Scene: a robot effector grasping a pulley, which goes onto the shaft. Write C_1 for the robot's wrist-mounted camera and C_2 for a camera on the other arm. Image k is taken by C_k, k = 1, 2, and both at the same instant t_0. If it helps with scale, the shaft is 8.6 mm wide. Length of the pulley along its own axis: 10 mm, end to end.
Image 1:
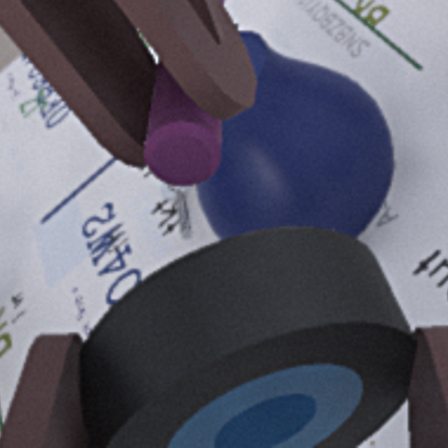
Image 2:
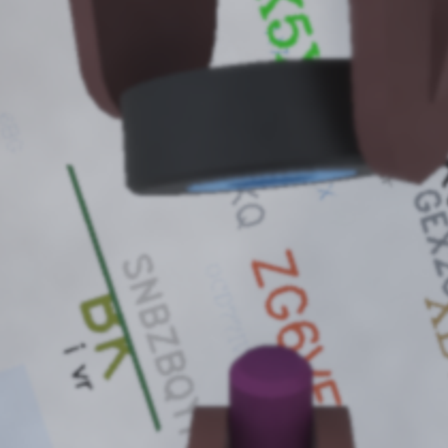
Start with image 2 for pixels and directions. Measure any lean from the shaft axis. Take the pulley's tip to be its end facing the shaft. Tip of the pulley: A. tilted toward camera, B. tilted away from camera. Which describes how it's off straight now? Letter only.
A

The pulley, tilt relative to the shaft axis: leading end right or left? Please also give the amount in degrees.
right, 5 degrees

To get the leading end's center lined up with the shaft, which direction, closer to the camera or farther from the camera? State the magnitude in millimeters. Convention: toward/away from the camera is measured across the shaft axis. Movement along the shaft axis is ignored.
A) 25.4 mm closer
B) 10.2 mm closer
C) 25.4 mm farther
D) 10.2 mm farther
B

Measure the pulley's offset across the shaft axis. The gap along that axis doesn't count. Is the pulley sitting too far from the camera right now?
Yes
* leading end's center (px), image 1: [231, 322]
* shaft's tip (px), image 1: [182, 160]
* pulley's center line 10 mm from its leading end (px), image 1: [265, 421]
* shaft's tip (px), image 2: [271, 362]
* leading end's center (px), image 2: [271, 181]
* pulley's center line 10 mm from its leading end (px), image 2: [263, 91]
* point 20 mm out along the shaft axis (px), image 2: [271, 172]
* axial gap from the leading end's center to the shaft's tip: 15.1 mm
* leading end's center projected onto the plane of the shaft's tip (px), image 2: [271, 309]
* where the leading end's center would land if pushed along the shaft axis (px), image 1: [232, 223]

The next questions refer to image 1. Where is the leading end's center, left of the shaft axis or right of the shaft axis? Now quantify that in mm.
right, 6.0 mm

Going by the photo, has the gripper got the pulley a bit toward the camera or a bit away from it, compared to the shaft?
A bit away from the camera, 8.3 mm.

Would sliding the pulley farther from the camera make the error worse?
Yes
